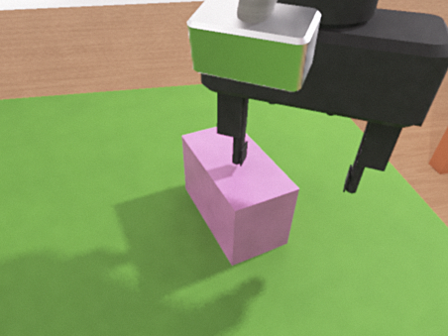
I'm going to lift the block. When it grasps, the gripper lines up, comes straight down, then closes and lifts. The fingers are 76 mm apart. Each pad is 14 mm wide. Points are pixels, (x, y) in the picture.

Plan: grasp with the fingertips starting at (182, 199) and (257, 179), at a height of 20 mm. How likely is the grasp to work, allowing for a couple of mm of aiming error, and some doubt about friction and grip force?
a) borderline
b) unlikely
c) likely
c
